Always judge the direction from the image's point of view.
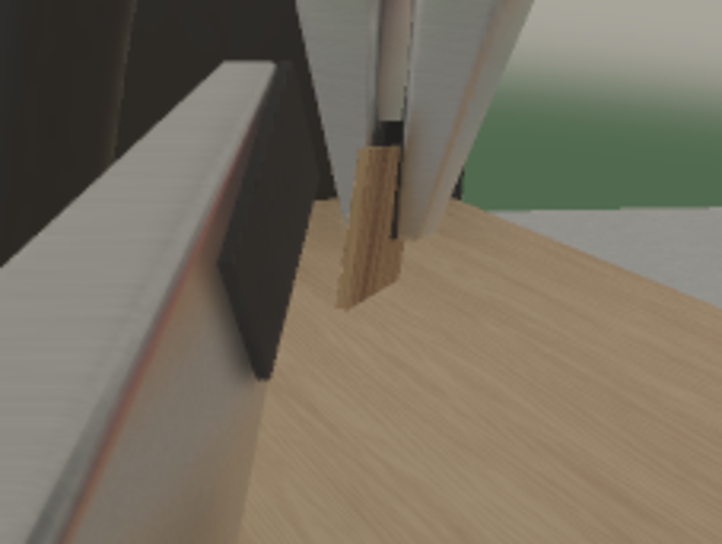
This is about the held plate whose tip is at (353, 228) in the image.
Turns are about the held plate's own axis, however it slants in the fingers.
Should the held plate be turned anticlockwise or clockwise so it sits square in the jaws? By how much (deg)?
anticlockwise, 2°

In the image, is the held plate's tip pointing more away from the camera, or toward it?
toward

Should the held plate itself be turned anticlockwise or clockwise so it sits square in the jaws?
anticlockwise
